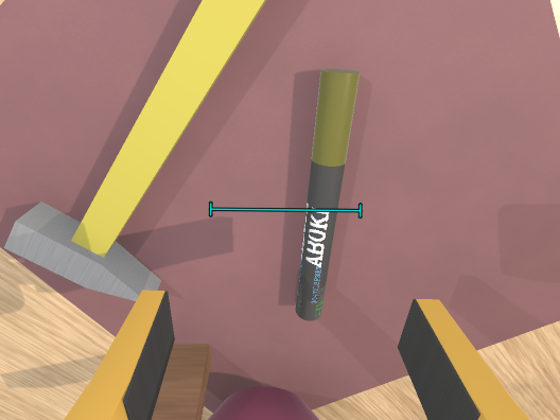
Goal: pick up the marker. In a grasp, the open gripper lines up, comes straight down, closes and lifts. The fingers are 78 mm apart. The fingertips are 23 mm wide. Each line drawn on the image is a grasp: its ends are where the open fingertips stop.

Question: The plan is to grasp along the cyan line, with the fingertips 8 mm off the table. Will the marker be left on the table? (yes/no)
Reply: no
